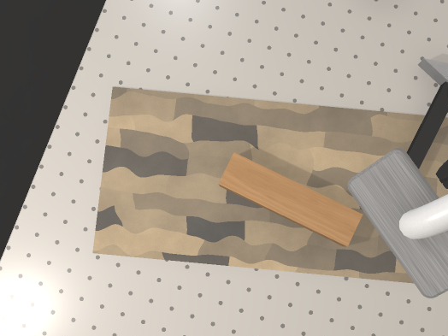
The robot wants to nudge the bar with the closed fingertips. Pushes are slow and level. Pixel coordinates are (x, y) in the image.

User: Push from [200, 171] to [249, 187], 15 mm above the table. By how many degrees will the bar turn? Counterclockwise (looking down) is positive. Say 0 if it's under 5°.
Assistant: 0
